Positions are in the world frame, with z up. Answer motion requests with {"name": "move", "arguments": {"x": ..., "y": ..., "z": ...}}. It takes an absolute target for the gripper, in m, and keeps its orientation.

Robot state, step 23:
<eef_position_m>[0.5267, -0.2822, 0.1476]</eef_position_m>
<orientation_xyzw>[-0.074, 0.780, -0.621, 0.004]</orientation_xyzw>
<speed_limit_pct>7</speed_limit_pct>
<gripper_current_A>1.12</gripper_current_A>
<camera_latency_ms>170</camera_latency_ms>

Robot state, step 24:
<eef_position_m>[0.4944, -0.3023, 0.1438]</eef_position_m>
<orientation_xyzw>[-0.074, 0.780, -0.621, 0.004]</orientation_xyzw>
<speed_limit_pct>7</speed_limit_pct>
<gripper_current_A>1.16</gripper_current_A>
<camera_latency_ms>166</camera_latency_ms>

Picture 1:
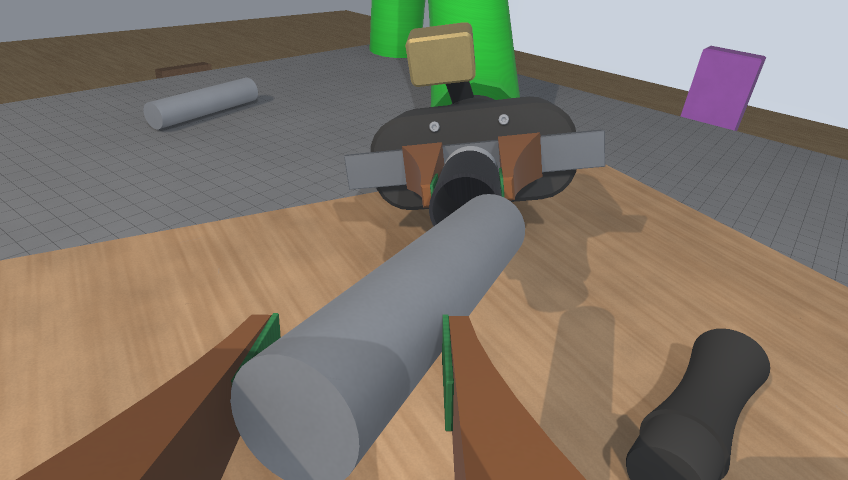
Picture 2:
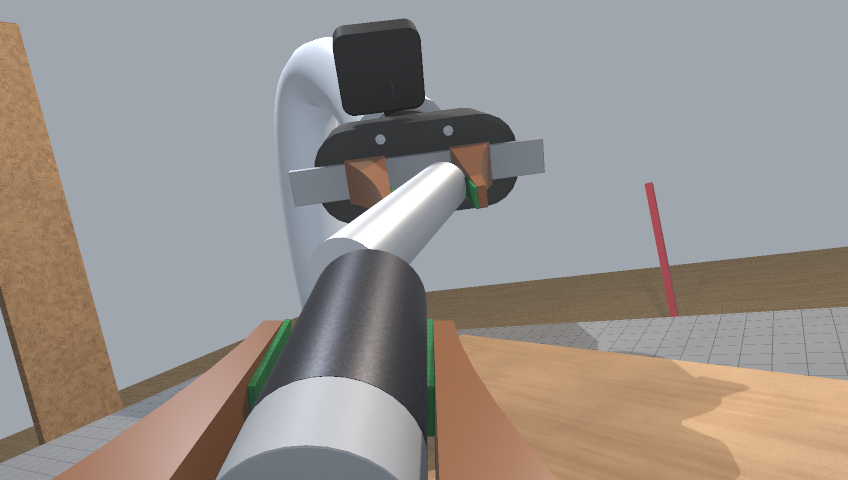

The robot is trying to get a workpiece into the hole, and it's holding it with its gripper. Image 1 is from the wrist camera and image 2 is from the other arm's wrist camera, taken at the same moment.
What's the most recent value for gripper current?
1.16 A
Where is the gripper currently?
[0.4944, -0.3023, 0.1438]
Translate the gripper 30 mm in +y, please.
{"name": "move", "arguments": {"x": 0.4944, "y": -0.2723, "z": 0.1438}}
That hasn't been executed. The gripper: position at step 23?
[0.5267, -0.2822, 0.1476]
